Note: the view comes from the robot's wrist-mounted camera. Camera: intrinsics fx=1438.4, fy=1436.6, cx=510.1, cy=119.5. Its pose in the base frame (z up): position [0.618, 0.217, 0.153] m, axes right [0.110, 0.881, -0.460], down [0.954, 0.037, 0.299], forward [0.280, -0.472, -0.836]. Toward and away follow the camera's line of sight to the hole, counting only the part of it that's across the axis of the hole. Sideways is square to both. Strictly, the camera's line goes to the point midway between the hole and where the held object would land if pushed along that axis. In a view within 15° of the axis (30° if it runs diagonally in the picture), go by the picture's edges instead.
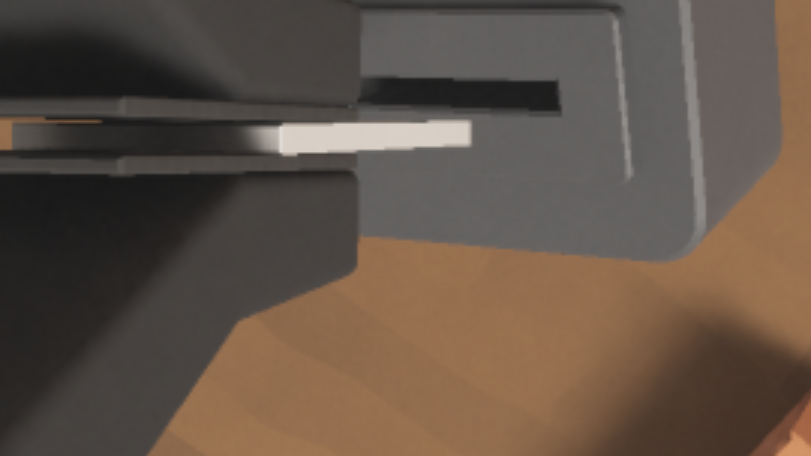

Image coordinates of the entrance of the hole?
(448, 94)
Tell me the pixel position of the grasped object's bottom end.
(353, 131)
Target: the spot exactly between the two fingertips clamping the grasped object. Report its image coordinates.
(235, 136)
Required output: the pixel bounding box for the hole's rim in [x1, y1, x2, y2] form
[347, 77, 557, 112]
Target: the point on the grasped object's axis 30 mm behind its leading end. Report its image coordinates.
(156, 137)
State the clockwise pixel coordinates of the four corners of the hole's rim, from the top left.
(347, 77), (554, 82), (557, 112), (352, 104)
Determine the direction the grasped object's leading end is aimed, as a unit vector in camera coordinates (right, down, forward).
[0.39, -0.01, 0.92]
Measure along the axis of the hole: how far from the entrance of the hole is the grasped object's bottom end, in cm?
1.9 cm
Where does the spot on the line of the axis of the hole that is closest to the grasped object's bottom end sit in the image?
(350, 150)
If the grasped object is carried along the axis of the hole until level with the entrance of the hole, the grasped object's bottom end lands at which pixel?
(451, 77)
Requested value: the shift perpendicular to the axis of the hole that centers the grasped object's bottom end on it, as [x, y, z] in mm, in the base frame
[1.9, -0.6, 0.0]
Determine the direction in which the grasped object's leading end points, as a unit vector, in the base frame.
[0.30, -0.09, -0.95]
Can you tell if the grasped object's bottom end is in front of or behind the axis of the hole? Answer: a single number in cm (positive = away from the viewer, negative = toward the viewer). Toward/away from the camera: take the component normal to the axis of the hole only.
-0.1
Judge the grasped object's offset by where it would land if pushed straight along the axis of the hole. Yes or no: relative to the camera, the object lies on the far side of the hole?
No
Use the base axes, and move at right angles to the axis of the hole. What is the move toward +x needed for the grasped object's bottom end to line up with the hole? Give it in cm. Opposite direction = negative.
+0.2
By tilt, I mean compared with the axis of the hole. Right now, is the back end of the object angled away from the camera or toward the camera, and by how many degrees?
Toward the camera, 13 degrees
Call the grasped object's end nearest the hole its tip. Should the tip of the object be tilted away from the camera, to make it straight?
No
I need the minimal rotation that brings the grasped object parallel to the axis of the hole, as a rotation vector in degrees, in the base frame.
[5, 17, 0]
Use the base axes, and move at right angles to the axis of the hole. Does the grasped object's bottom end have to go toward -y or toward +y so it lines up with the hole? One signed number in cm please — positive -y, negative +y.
+0.1
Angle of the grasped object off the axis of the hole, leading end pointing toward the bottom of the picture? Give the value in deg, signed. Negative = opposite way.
+13
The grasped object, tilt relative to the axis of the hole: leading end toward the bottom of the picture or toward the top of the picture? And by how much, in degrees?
down, 13 deg
